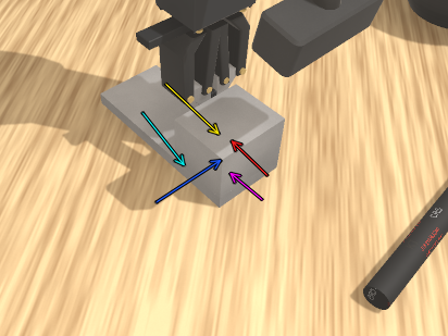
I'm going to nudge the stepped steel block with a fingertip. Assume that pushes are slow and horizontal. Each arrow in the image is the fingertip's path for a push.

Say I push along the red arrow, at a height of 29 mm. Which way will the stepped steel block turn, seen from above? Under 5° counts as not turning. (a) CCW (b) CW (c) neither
c
